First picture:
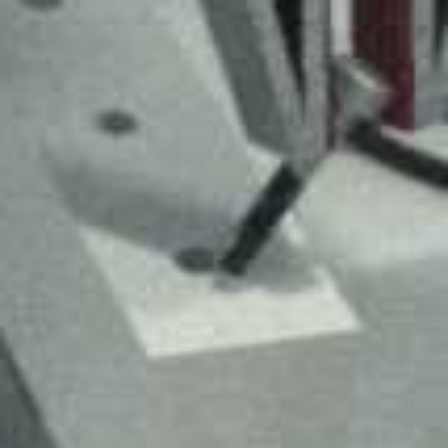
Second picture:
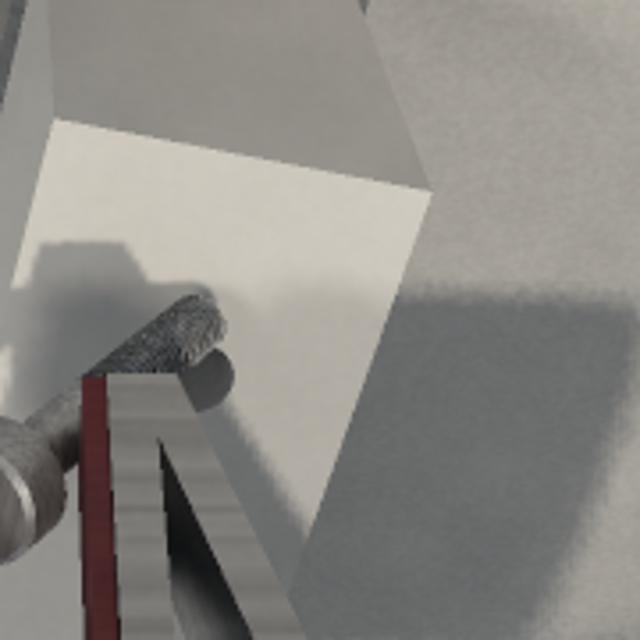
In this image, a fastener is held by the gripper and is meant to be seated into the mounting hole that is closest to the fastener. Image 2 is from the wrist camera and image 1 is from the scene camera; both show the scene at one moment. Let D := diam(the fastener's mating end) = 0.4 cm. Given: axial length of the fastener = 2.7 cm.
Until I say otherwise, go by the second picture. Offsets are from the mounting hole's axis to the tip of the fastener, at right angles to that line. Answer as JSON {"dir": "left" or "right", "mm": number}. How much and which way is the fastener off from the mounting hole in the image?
{"dir": "right", "mm": 1}
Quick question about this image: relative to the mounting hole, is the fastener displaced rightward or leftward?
It's displaced rightward.
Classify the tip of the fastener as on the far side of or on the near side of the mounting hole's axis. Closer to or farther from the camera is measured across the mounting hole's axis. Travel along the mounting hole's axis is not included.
near side
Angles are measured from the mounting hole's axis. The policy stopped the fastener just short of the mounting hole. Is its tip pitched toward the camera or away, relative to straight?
Its tip is pitched away from the camera.
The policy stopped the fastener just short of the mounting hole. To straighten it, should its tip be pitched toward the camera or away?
Its tip should be pitched toward the camera.
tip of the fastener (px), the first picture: x=226, y=270
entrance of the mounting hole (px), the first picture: x=198, y=261
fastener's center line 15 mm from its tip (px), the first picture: x=303, y=161
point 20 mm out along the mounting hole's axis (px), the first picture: x=212, y=106
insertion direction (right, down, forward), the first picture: [-0.05, 0.74, 0.67]
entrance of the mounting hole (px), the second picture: x=192, y=377
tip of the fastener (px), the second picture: x=199, y=321
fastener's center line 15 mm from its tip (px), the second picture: x=83, y=416
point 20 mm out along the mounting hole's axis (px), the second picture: x=220, y=563
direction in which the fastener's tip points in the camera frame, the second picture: [0.54, -0.35, 0.76]
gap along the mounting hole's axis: 2 mm
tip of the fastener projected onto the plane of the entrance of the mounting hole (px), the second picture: x=196, y=304
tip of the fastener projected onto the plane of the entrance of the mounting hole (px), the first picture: x=224, y=286
